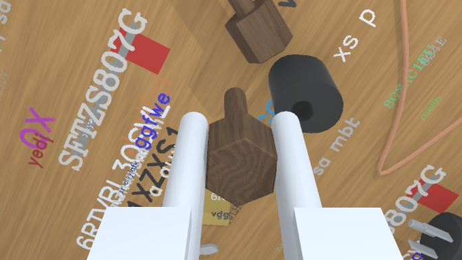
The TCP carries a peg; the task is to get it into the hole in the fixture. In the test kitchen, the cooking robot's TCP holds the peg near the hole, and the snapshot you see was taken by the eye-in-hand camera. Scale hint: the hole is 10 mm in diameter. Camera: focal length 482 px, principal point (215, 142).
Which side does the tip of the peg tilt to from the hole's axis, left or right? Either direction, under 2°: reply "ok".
ok

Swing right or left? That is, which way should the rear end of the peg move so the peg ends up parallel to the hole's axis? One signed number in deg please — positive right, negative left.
-1.5

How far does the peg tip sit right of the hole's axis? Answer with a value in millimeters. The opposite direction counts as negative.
-26.8

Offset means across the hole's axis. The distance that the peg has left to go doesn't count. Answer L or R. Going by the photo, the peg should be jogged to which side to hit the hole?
R

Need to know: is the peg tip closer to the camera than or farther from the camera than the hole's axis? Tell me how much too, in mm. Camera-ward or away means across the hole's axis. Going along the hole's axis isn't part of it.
15.1 mm closer

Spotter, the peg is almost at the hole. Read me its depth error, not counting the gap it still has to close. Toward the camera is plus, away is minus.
+15.1 mm

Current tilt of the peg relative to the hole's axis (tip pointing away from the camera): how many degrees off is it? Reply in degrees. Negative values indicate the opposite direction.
1.7

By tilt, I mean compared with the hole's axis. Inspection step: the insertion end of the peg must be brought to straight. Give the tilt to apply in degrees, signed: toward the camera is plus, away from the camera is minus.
1.7°
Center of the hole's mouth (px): (302, 111)
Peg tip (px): (234, 97)
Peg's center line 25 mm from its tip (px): (236, 121)
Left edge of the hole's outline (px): (291, 113)
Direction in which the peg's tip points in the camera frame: [0.01, -0.44, 0.90]
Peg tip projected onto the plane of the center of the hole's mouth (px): (234, 91)
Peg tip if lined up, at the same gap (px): (304, 117)
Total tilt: 2.3°
